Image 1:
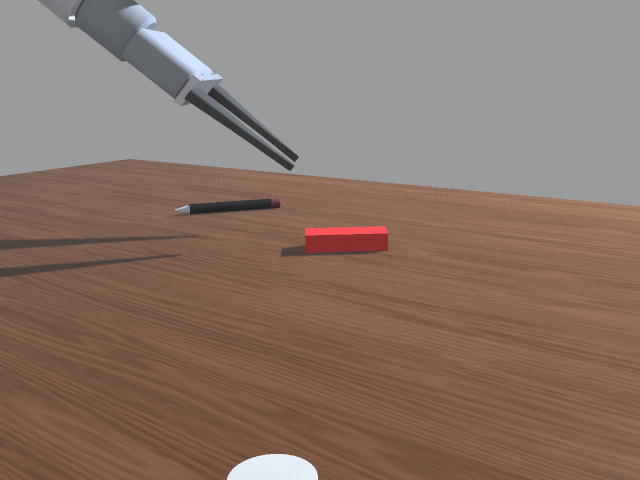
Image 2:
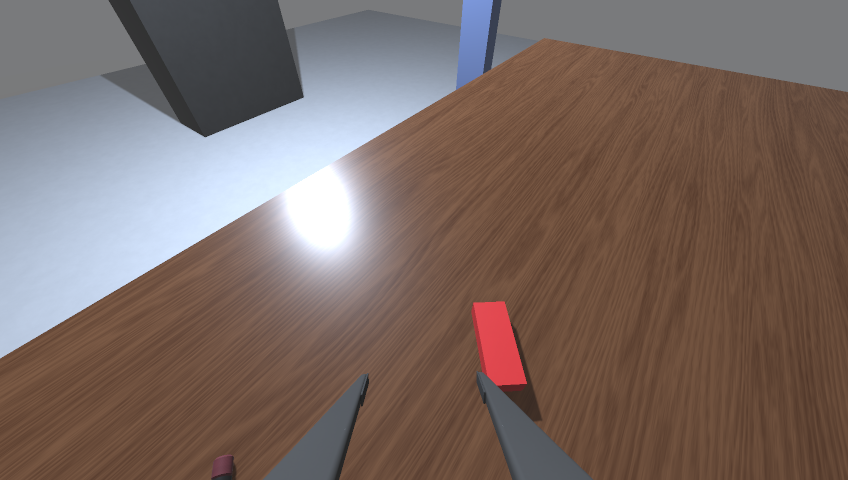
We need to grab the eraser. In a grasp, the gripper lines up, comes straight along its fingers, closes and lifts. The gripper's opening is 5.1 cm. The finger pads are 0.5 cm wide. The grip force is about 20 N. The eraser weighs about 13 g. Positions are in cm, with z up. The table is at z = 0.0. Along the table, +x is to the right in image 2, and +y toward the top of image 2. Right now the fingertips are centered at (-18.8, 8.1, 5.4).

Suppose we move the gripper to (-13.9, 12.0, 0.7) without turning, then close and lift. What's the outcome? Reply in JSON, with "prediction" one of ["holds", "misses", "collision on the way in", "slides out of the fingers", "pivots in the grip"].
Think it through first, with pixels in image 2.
Open fingertips: (456, 343) and (531, 342)
Their height above the table: 0.7 cm
Way in: clear.
The fingers overlap it by 1.2 cm from their tips.
Width at the pads: 2.2 cm
Once gripped, the pads press on it head-on.
Weight: about 13 g
Center of mass: (495, 343)
The pads can hold that.
Answer: {"prediction": "holds"}
